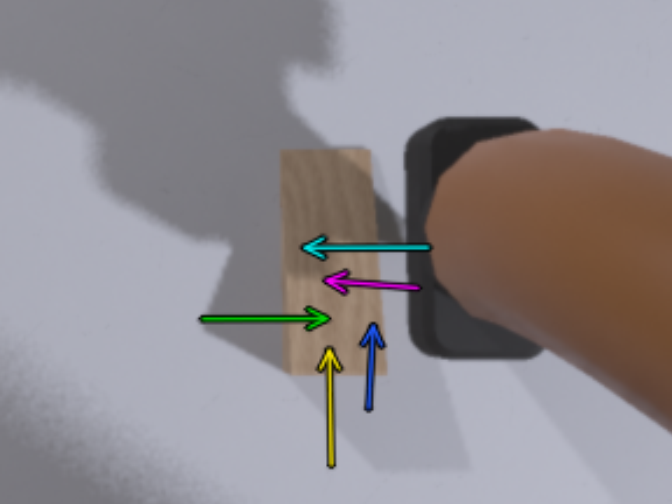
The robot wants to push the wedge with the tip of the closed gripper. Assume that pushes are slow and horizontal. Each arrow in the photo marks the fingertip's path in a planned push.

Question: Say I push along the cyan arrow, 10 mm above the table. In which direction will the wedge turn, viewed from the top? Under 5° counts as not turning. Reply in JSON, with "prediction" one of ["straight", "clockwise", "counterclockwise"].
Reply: {"prediction": "counterclockwise"}
